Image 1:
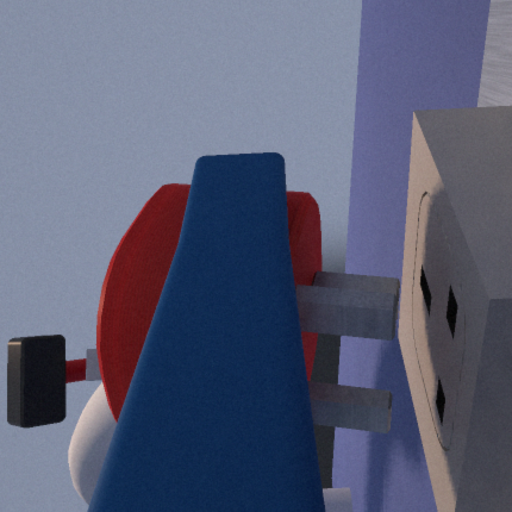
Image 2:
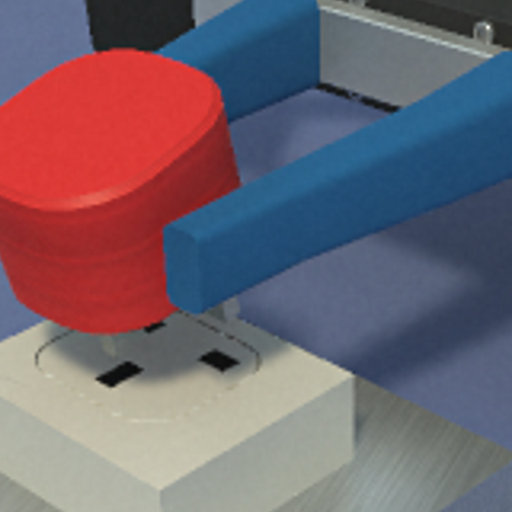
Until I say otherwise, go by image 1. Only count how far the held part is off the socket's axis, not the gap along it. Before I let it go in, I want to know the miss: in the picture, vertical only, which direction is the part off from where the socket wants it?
Down

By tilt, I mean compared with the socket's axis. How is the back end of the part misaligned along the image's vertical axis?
Tilted up

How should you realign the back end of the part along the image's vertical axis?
Tilt it down

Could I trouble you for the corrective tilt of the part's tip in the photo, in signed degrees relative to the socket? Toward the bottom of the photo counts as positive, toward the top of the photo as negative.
-9°

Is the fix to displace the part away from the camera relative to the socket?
Yes

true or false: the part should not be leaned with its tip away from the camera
false

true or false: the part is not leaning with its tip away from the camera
true
